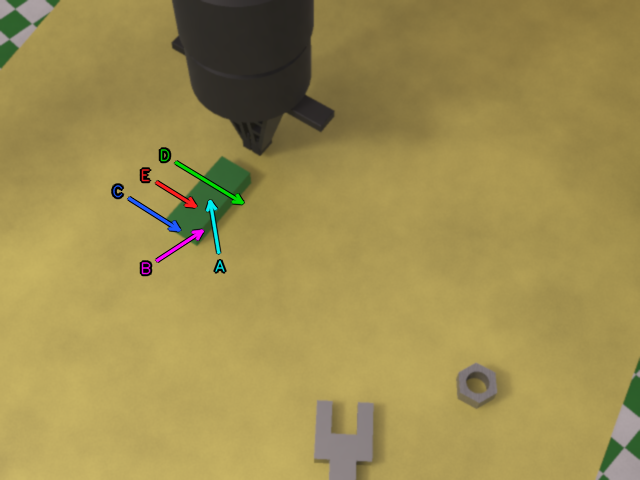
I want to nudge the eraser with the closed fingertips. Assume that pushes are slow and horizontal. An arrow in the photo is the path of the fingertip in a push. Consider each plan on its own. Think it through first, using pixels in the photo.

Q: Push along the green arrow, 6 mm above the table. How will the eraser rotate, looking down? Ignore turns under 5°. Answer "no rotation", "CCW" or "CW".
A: Center of mass: (209, 200)
Path: (176, 162) to (242, 202)
Looking along the push, its line passes 9 mm left of the center of mass.
Pushing on the left turns it clockwise.
Answer: CW

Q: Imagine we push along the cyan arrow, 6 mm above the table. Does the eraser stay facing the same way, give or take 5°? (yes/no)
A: Center of mass: (209, 200)
Path: (218, 252) to (210, 201)
The line of the push goes through the center of mass.
The fingertip meets that side 44° from head-on, so it slides along it, and the force ends up left of the center of mass.
That turns it clockwise.
Answer: no
